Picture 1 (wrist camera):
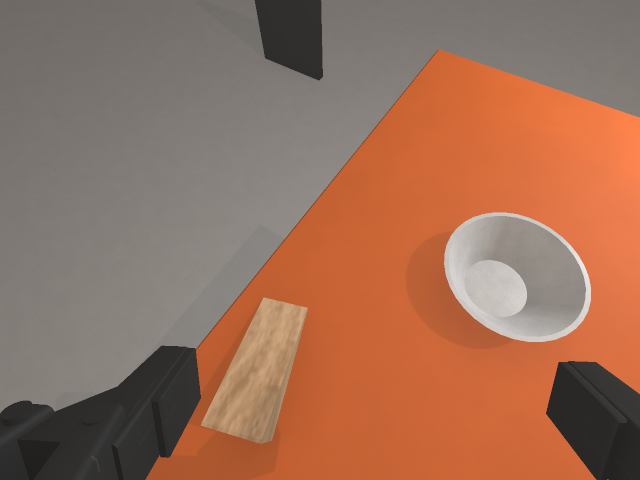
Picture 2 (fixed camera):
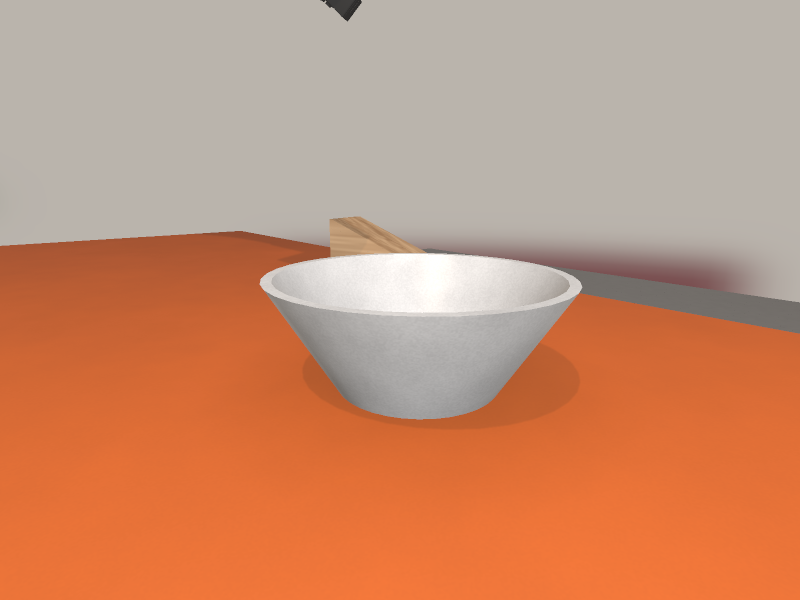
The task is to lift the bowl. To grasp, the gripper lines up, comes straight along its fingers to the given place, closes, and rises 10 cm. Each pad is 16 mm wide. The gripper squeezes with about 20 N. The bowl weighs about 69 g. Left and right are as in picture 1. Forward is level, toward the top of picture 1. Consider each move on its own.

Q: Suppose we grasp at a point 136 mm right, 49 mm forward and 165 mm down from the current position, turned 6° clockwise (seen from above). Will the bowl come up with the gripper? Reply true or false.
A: false

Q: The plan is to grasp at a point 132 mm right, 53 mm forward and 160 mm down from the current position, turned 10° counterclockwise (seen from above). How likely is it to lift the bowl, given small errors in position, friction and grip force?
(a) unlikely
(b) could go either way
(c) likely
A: a

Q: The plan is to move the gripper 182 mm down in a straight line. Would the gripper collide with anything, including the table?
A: Yes.
